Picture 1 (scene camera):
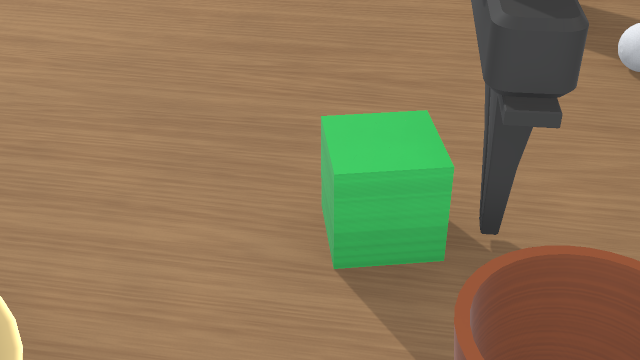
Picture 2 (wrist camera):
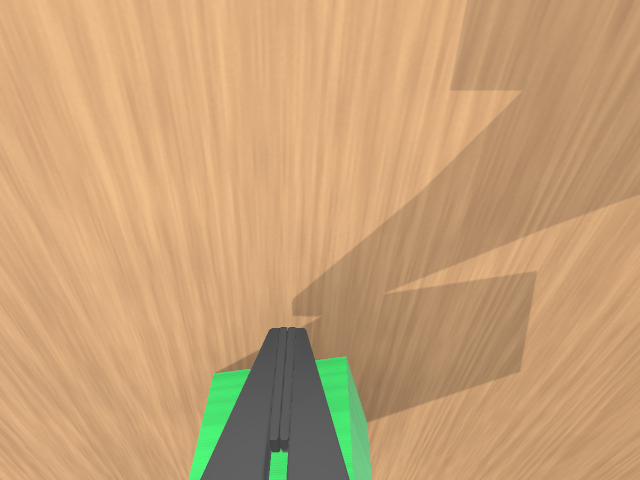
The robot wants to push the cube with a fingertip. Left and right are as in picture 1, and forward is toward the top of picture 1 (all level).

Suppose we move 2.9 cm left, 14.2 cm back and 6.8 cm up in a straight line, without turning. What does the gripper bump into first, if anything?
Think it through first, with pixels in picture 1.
Path of the gripper's tip: (488, 228) to (512, 352)
Height above the table: 0.6 cm to 7.4 cm
After 12.6 cm, a finger hits the cup at (546, 246).
Answer: The cup
